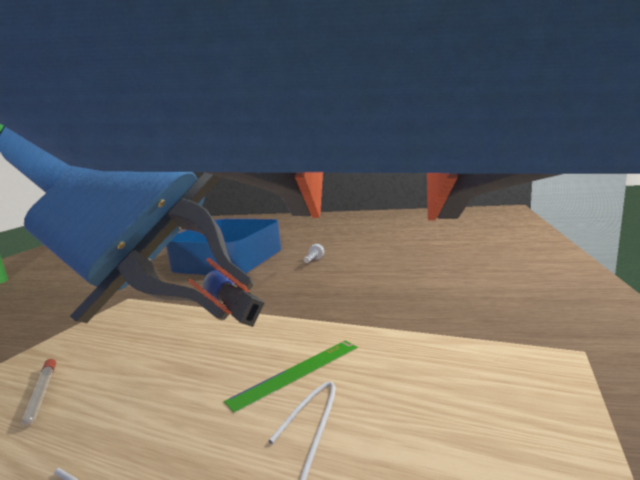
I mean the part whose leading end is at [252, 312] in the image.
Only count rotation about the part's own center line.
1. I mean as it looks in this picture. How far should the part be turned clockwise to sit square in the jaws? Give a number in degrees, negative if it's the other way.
15.7

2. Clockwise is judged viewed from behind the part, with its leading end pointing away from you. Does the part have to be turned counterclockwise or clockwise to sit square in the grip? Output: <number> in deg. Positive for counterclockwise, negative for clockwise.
15.7
